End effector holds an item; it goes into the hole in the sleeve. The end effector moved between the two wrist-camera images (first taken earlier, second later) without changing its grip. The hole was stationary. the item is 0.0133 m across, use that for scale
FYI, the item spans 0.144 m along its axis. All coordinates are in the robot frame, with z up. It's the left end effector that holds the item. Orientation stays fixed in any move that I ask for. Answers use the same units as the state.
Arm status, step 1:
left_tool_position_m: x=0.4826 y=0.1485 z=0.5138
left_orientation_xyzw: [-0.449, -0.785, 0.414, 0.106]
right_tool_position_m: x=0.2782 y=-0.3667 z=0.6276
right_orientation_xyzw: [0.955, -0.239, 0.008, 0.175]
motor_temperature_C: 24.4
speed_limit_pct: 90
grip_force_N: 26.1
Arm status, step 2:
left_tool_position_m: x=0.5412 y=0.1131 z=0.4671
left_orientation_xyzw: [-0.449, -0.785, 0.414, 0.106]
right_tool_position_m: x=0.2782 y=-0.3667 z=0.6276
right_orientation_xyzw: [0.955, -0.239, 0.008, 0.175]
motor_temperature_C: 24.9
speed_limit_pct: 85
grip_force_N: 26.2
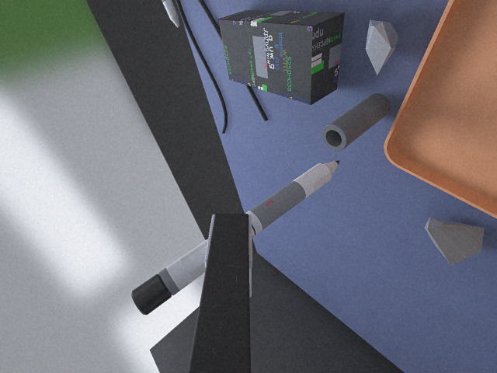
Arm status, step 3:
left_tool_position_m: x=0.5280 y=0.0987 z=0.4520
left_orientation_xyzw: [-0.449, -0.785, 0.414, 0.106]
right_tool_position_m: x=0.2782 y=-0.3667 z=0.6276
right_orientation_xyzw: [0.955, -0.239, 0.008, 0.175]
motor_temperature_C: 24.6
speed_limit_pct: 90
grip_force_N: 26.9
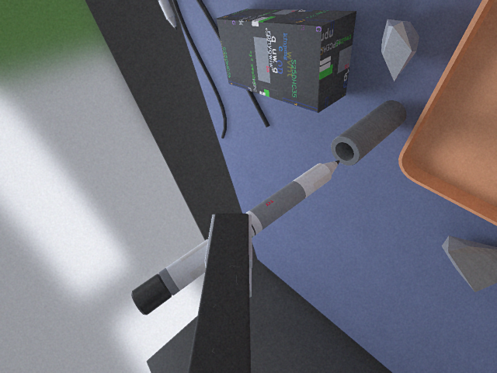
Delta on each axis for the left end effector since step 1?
x=0.0454 y=-0.0498 z=-0.0618

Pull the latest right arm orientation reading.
[0.955, -0.239, 0.008, 0.175]

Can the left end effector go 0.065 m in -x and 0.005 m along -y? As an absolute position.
x=0.4630 y=0.0937 z=0.4520
